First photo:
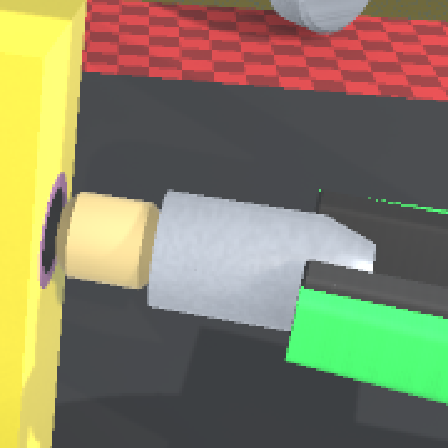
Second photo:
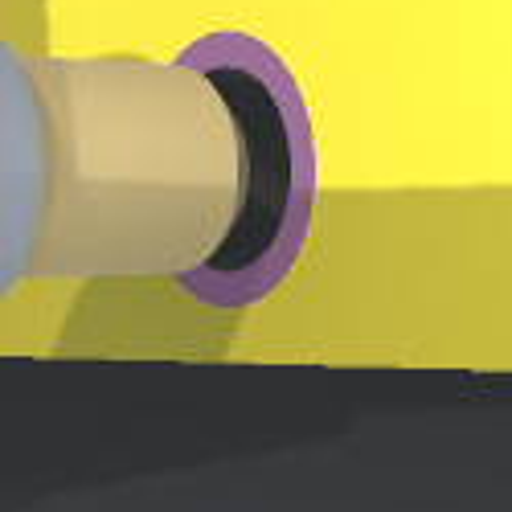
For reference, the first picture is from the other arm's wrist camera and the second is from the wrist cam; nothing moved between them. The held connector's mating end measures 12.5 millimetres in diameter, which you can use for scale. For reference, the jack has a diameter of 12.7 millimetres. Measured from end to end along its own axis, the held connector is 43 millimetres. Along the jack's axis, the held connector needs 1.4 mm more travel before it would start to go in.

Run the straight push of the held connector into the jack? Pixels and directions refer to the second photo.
Yes. It's lined up and straight, so guide it straight in.
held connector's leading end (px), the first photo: [62, 232]
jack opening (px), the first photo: [53, 230]
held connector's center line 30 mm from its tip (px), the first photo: [275, 267]
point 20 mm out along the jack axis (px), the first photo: [192, 253]
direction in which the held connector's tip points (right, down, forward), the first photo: [-0.95, -0.15, 0.28]
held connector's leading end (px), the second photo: [204, 168]
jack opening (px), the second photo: [226, 169]
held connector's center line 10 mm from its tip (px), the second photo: [31, 167]
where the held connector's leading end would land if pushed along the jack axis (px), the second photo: [226, 169]
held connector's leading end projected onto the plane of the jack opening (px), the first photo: [52, 230]
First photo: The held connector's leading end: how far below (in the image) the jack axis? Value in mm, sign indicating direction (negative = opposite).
0
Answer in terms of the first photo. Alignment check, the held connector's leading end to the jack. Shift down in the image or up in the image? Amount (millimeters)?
0 mm
